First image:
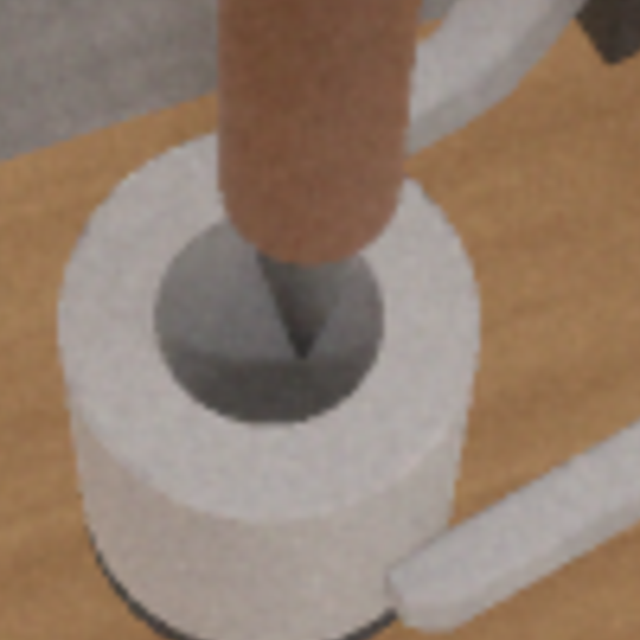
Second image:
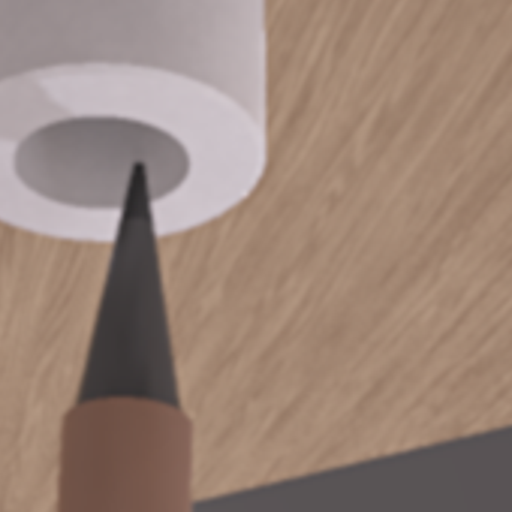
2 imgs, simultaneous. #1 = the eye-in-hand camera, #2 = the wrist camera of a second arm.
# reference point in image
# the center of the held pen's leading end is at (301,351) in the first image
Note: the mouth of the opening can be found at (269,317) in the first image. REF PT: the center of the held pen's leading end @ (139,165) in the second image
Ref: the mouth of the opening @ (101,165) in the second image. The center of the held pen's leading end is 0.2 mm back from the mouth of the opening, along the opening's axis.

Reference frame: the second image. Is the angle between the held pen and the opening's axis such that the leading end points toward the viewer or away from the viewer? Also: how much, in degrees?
Away, 1 degree
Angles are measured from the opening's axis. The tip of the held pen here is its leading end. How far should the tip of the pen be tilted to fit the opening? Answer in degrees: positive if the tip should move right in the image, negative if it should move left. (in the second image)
-2°
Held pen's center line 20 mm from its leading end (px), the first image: (311,159)
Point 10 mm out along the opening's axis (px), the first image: (270,233)
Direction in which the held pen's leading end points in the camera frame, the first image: [-0.03, 0.28, 0.96]
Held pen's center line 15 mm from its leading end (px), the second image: (129,379)
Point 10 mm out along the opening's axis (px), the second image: (98,307)
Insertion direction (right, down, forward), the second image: [0.02, -0.97, 0.25]
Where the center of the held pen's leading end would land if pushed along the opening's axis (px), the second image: (139,162)
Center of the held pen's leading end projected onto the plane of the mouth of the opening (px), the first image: (301,352)
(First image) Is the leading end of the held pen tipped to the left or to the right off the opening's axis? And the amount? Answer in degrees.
0 degrees
